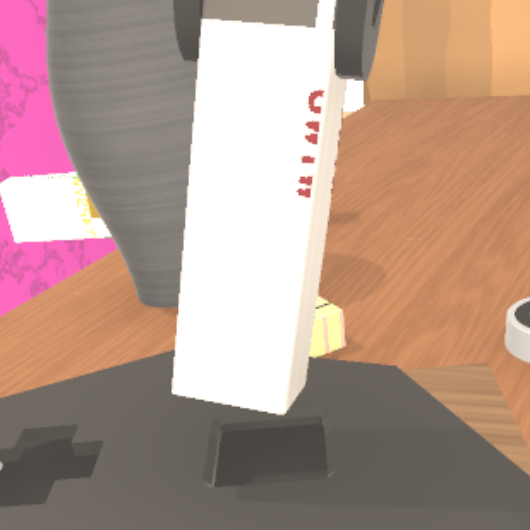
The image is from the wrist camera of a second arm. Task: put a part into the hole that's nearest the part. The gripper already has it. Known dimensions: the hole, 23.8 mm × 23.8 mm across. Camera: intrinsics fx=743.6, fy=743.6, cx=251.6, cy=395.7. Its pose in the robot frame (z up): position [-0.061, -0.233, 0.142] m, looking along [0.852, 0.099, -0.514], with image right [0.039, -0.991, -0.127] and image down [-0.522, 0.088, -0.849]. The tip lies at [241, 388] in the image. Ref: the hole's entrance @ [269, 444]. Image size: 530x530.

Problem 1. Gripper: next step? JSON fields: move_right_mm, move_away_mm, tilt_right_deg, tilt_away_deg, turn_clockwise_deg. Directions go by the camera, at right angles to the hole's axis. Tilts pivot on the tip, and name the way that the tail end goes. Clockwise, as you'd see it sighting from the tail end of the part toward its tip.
{"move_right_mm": 4.0, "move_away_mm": 2.2, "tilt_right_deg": -14, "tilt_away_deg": -12, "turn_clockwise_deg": -12}

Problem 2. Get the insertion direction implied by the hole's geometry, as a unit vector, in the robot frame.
[0.00, 0.00, -1.00]

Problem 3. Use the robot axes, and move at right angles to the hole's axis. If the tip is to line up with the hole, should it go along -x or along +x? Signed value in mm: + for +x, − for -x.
2.6

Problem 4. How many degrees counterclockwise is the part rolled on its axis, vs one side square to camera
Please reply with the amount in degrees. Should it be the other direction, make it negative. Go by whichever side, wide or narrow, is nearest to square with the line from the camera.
-13

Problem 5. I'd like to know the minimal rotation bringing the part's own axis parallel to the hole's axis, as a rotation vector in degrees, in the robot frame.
[-13, -13, 0]

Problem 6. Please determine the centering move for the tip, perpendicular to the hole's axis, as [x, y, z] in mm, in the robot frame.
[2.6, -3.7, 0.0]
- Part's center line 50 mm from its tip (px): [271, 124]
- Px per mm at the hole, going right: 4.7
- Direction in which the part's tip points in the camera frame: [-0.11, 0.94, 0.31]
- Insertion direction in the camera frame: [0.13, 0.85, 0.51]
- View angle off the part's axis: 72 degrees
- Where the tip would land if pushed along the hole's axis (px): [251, 452]
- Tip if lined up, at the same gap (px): [260, 380]
